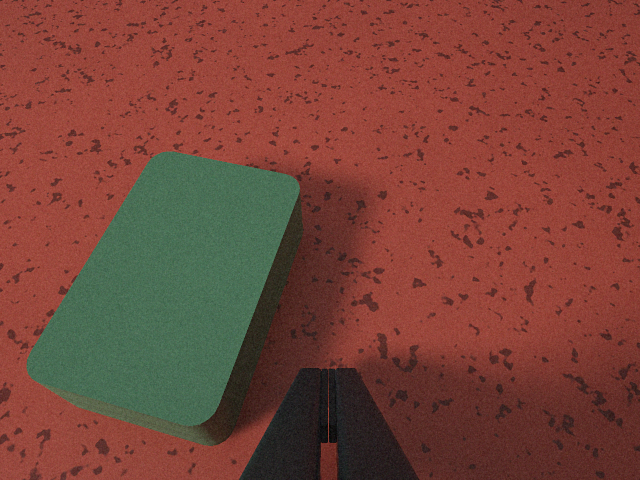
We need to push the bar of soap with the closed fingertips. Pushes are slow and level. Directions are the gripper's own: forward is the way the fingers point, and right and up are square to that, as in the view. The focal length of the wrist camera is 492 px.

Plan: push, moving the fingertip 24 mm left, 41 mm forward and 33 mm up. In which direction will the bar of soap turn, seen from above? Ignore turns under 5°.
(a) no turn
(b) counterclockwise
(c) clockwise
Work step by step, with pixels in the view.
The push goes from (328, 376) to (259, 229).
In the view, it goes mostly up.
The center of mass is at (187, 284).
The push's line passes right of the center of mass.
Pushing up, right of the center of mass, turns it counterclockwise.
Answer: b
